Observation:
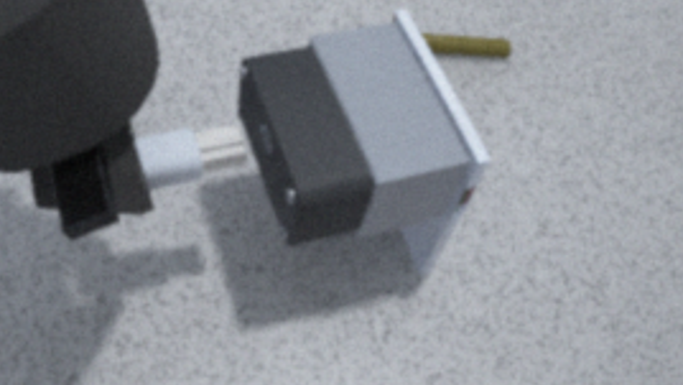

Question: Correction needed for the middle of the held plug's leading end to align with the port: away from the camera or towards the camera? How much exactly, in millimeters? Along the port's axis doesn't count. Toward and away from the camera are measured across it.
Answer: Hard to tell from this view: somewhere between 3.0 mm towards and 12.0 mm away. A closer look or another angle would help.
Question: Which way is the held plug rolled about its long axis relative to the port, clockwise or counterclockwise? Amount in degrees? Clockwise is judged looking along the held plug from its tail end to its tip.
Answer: Unclear from this view: somewhere between 18° clockwise and 16° counterclockwise. A closer look or another angle would help.
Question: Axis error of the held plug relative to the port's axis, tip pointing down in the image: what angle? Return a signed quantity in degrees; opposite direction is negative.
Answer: 0
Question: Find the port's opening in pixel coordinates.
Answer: (266, 139)
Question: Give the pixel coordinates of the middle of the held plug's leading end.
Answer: (240, 144)
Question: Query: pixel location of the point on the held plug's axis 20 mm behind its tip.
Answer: (182, 156)
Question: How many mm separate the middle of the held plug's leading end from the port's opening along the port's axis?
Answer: 8.8 mm
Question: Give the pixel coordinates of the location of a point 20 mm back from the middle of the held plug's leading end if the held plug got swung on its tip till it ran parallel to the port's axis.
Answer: (182, 156)
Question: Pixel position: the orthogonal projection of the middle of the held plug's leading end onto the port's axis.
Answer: (240, 144)
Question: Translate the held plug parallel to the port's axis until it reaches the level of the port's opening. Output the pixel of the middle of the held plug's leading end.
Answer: (266, 139)
